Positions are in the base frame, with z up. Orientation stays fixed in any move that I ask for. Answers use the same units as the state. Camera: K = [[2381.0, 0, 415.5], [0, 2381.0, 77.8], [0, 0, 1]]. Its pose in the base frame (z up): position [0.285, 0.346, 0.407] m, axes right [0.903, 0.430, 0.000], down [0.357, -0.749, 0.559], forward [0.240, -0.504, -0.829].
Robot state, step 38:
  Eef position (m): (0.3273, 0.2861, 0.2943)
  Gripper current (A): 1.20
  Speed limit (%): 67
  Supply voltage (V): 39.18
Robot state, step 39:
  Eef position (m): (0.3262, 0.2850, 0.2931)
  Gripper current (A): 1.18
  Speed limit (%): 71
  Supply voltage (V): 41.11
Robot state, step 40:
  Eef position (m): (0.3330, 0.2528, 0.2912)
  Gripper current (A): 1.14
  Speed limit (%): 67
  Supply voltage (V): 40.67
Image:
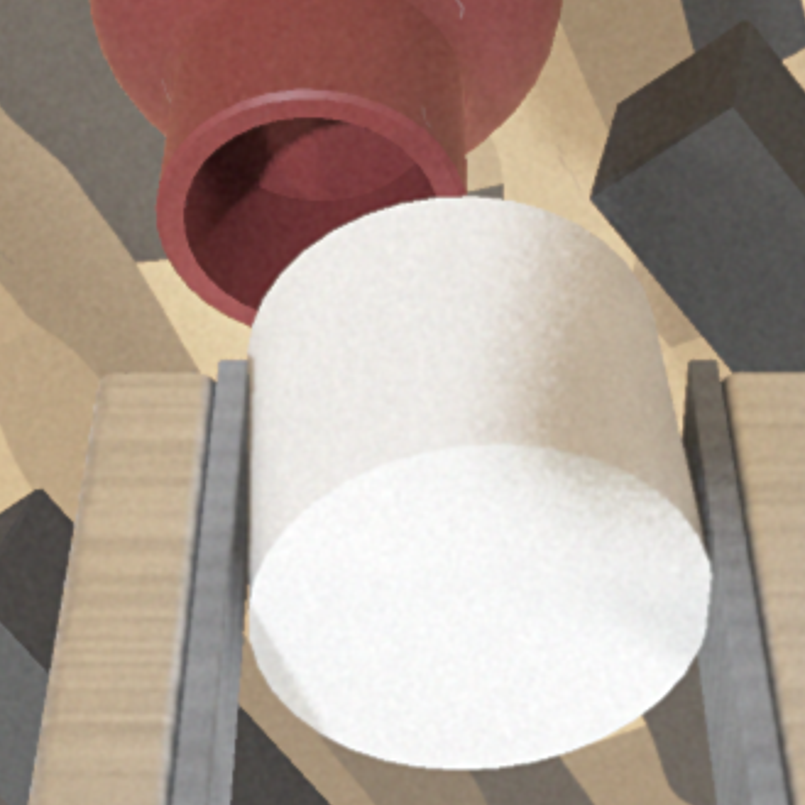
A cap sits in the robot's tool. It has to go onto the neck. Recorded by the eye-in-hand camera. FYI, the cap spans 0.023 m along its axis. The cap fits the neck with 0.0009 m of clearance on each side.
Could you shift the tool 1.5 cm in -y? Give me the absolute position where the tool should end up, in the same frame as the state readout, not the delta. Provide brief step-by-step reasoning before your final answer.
Now at (0.3330, 0.2528, 0.2912)
Move by (0.0000, -0.0150, 0.0000)
x: 0.3330 + 0.0000 = 0.3330
y: 0.2528 - 0.0150 = 0.2378
z: 0.2912 + 0.0000 = 0.2912
So: (0.3330, 0.2378, 0.2912)

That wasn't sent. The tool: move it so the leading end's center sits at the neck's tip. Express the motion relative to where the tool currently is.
(-0.0091, -0.0039, -0.0143)

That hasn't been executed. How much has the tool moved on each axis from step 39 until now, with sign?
(0.0068, -0.0322, -0.0019)

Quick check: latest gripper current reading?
1.14 A
